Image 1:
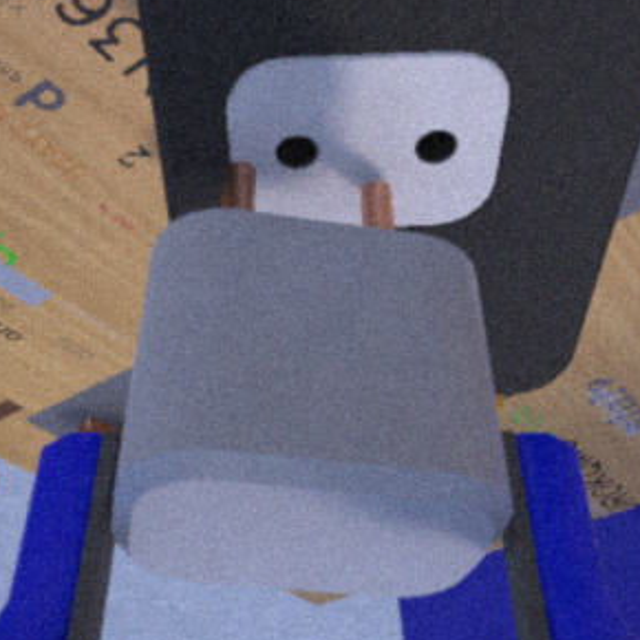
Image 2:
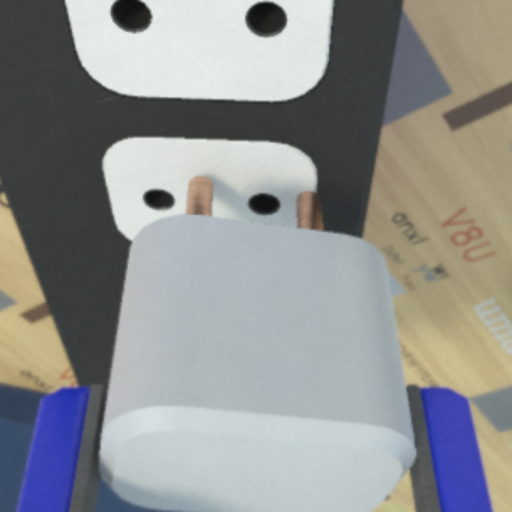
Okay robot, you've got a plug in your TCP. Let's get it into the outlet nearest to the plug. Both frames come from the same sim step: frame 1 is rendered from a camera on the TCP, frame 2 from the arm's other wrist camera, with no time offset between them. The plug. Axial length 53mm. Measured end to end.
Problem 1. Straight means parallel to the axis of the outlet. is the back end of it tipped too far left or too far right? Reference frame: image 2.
right
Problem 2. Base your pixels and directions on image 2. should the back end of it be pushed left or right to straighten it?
left
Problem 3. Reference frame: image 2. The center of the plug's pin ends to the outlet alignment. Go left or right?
left
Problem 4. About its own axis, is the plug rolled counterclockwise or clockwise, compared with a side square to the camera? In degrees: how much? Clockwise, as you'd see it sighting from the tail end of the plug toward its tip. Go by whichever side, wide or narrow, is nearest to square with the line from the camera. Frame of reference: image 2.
clockwise, 11°
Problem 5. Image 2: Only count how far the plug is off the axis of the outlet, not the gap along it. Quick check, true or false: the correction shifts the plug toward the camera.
False
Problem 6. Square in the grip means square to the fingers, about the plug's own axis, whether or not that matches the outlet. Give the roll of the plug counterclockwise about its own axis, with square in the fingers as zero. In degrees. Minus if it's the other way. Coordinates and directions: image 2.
-11
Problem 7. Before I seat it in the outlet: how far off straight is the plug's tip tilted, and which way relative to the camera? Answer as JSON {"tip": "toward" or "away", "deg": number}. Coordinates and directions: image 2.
{"tip": "away", "deg": 3}
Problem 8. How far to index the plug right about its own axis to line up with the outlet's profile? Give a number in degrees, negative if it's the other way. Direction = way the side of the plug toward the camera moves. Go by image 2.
-11
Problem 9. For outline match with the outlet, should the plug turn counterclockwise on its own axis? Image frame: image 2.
yes
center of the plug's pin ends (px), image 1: (309, 180)
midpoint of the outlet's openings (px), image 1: (366, 149)
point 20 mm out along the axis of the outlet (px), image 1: (384, 253)
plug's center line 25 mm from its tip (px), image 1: (309, 323)
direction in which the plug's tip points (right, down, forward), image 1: [0.00, -0.73, 0.68]
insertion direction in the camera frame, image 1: [-0.06, -0.70, 0.71]
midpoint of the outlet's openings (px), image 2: (211, 202)
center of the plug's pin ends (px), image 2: (255, 190)
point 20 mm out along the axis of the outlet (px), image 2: (199, 292)
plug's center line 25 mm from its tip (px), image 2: (255, 305)
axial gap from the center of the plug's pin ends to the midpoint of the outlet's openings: 0.7 mm
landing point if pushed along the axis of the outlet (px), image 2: (255, 187)
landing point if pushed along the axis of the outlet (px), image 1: (308, 176)
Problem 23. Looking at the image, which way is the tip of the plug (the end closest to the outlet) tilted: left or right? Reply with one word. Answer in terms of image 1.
right
